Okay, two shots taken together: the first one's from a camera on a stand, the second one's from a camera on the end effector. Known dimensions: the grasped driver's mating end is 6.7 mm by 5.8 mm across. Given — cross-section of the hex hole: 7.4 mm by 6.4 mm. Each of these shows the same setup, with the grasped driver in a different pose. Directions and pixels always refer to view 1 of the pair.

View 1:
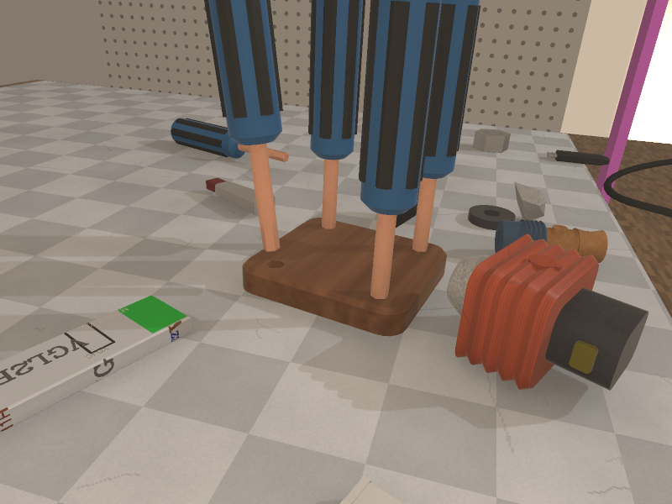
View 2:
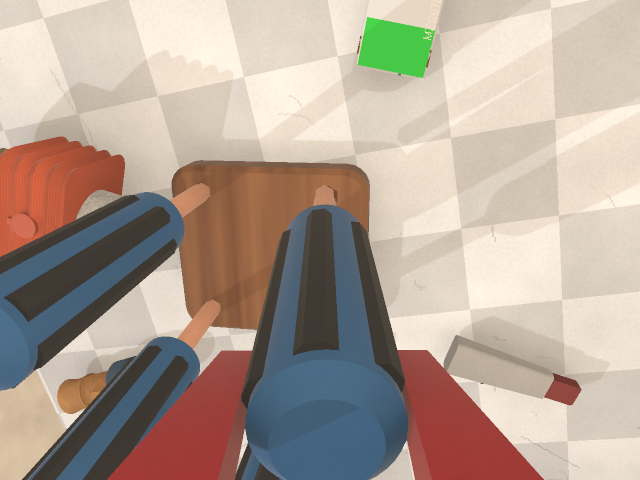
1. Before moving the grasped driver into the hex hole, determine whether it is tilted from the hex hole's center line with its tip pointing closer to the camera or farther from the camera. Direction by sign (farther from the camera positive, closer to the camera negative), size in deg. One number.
-4.5
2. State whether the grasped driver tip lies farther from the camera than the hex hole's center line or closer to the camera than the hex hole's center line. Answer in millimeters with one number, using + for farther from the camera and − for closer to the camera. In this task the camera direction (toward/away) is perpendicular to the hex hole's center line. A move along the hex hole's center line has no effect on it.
-2.3
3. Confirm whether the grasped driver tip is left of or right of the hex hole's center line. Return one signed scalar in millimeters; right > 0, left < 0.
-1.4
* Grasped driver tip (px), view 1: (271, 249)
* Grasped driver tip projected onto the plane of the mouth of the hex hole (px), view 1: (271, 266)
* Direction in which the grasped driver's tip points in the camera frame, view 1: [0.08, 0.92, 0.38]

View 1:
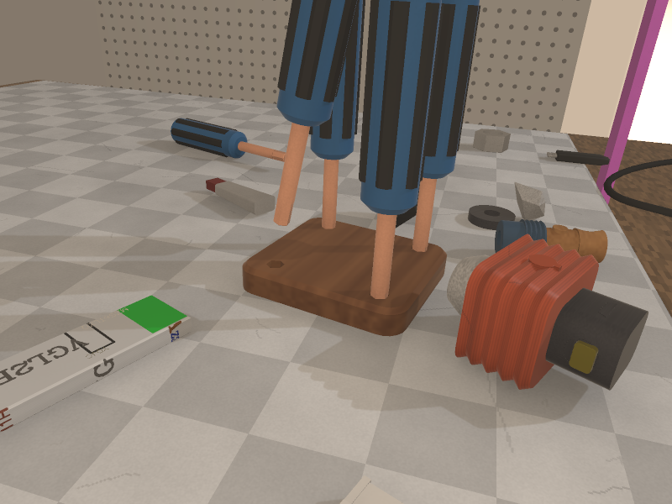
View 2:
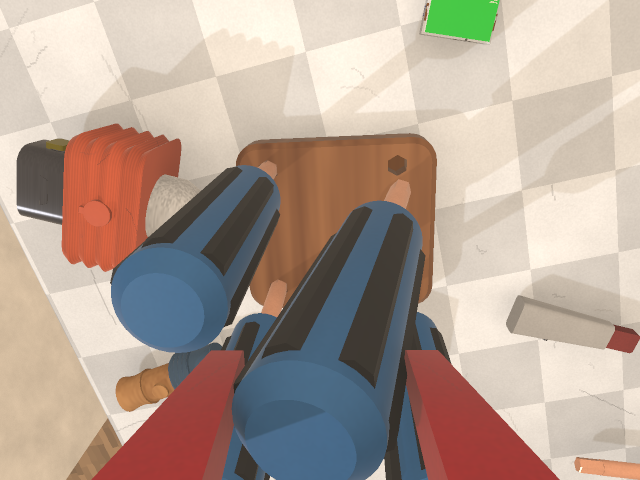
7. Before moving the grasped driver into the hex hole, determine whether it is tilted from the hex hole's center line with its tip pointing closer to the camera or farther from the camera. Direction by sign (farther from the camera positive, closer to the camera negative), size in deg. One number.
5.6
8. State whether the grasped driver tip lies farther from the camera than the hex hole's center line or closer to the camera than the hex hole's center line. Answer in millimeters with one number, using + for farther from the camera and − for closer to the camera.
3.2
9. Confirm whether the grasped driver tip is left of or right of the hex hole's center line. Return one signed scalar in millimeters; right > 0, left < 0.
2.4
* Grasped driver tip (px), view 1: (281, 222)
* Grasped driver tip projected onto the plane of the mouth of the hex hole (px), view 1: (281, 260)
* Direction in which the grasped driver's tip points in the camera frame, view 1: [-0.23, 0.84, 0.50]

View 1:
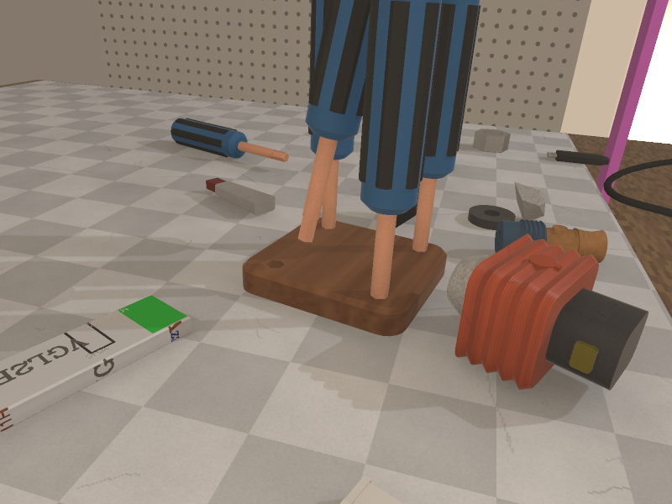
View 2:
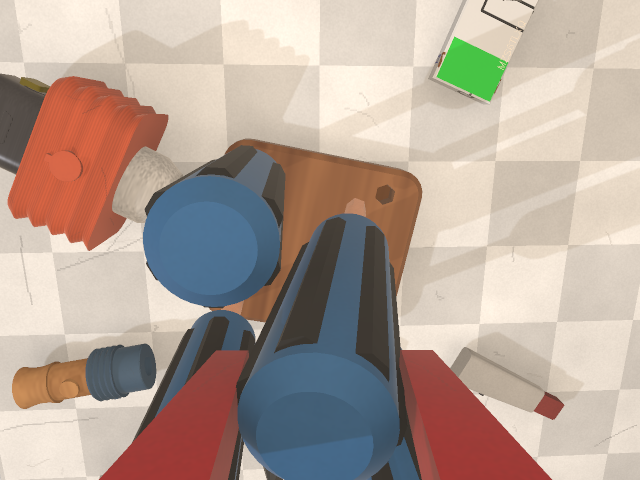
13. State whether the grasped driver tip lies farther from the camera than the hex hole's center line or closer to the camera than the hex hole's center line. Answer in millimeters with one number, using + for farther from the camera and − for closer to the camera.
-2.0
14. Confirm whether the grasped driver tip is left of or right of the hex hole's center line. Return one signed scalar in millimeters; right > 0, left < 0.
11.9
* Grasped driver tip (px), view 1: (305, 239)
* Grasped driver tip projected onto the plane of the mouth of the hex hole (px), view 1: (304, 266)
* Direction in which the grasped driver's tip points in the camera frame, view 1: [-0.23, 0.88, 0.42]

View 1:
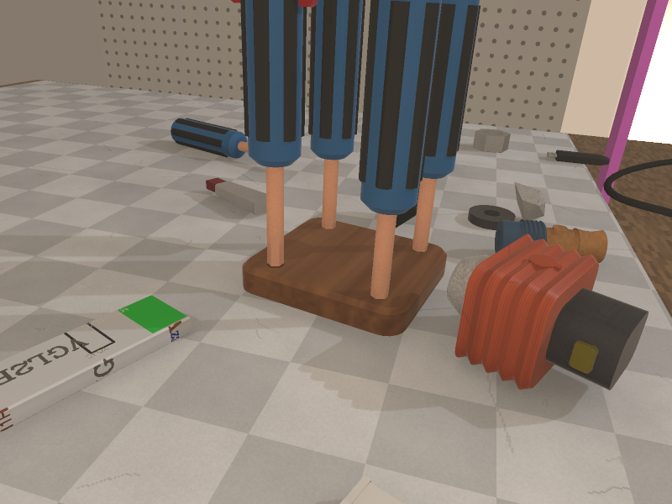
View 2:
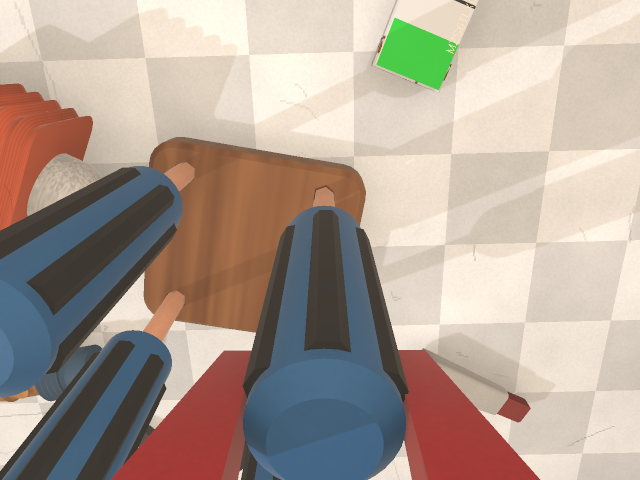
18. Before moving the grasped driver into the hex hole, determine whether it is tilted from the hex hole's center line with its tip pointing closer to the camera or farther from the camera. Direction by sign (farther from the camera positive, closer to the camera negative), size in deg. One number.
0.2
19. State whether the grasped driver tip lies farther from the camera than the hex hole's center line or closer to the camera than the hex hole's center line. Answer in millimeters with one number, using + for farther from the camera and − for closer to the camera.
0.1
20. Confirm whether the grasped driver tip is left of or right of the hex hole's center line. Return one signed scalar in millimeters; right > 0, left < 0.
0.1
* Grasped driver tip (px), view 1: (275, 263)
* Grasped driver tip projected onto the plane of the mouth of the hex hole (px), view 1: (275, 264)
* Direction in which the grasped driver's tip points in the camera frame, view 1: [-0.05, 0.90, 0.44]
